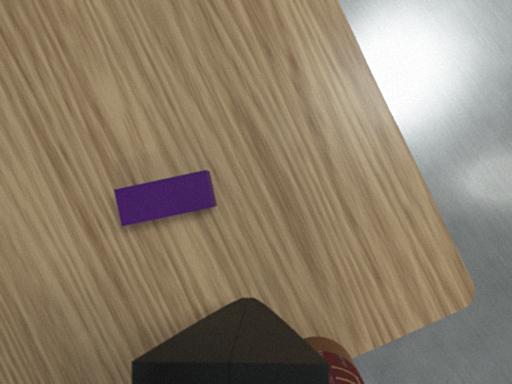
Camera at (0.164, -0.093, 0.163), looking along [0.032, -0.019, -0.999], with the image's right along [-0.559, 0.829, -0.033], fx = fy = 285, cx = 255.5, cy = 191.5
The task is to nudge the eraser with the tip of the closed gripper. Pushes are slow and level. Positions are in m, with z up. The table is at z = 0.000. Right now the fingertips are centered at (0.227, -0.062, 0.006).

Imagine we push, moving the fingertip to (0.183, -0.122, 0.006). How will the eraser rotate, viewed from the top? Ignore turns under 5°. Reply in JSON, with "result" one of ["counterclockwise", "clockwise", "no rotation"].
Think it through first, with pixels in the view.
The push goes from (248, 312) to (202, 185).
In the view, it goes mostly up.
The center of mass is at (166, 197).
The push's line passes right of the center of mass.
Pushing up, right of the center of mass, turns it counterclockwise.
Answer: {"result": "counterclockwise"}
